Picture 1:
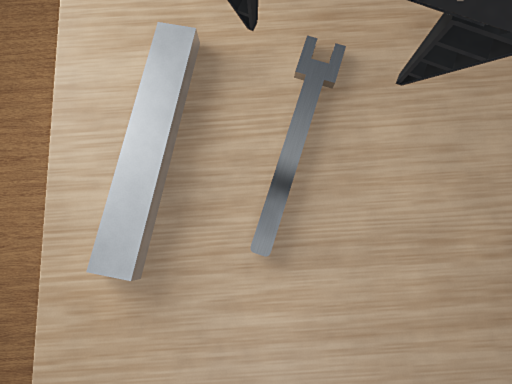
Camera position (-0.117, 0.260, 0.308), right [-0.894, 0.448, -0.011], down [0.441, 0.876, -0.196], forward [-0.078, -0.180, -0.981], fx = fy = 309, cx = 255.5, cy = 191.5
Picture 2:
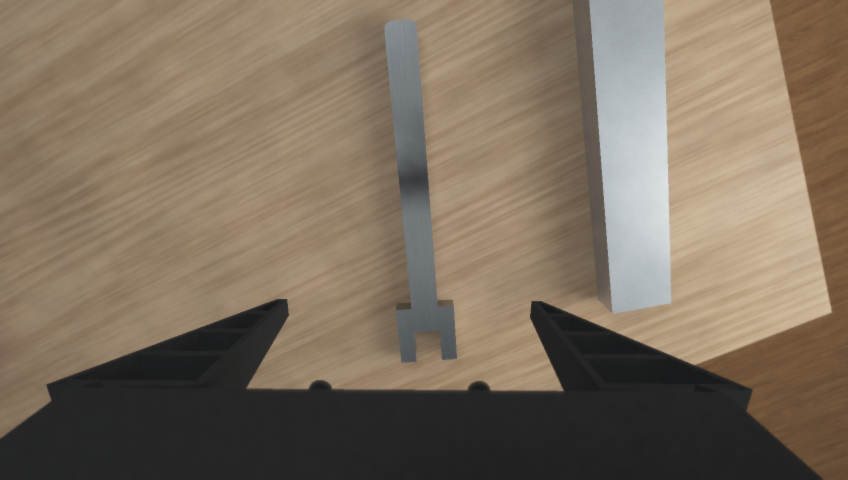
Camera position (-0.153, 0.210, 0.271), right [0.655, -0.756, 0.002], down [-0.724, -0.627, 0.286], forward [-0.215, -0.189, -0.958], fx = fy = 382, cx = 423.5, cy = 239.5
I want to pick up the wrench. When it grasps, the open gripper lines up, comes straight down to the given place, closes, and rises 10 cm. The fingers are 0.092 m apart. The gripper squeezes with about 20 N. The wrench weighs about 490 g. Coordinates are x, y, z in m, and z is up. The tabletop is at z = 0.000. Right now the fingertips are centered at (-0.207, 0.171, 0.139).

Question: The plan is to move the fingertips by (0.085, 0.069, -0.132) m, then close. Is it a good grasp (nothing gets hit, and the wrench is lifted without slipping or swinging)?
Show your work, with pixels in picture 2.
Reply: Open fingertips: (347, 53) and (493, 55)
Their height above the table: 0.008 m
Way in: clear.
The fingers overlap it by 0.004 m from their tips.
Width at the pads: 0.020 m
Once gripped, the pads press on it head-on.
Weight: about 490 g
Center of mass: (417, 225), 0.112 m horizontally from the middle of where it's gripped
That's more twist than the pads can resist.
Answer: No.

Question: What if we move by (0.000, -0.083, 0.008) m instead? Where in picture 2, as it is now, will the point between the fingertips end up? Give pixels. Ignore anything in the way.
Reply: (566, 440)

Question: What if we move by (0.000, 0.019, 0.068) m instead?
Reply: (326, 410)

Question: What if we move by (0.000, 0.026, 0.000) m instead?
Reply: (354, 265)

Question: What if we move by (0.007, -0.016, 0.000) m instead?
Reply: (453, 321)
